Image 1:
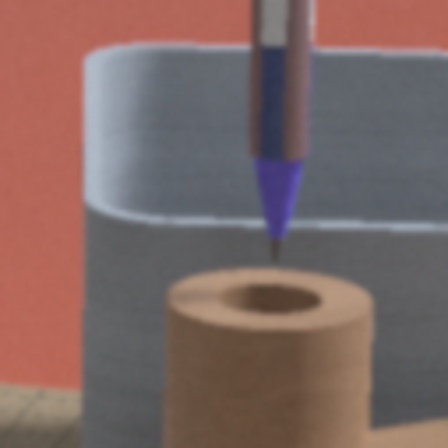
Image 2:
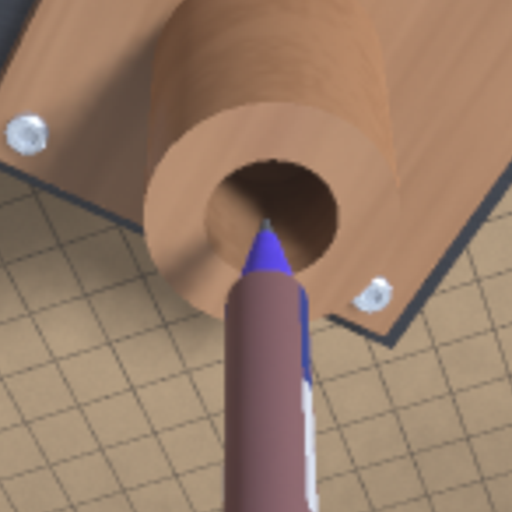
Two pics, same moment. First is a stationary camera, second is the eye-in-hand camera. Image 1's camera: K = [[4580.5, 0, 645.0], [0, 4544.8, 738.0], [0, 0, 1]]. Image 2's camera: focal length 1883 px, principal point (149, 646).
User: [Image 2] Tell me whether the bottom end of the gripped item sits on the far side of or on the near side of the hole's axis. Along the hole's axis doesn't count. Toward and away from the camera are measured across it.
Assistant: Near side
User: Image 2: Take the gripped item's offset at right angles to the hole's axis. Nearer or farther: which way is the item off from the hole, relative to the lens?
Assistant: Nearer
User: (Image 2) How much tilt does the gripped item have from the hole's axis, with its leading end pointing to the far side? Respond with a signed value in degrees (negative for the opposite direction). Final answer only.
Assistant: 0
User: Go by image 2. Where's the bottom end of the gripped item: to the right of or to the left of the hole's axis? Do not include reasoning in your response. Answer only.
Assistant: Left
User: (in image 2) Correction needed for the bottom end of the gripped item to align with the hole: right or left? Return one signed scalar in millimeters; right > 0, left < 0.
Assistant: 0.7
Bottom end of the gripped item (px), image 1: (275, 261)
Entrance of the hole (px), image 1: (269, 299)
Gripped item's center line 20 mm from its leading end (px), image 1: (279, 119)
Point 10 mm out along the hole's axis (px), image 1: (271, 228)
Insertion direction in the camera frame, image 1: [-0.06, 0.92, 0.38]
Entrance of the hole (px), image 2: (271, 220)
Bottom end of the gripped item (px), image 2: (265, 222)
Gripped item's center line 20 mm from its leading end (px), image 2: (267, 331)
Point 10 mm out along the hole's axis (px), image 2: (272, 271)
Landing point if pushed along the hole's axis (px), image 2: (264, 199)
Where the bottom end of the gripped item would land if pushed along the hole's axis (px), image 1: (275, 293)
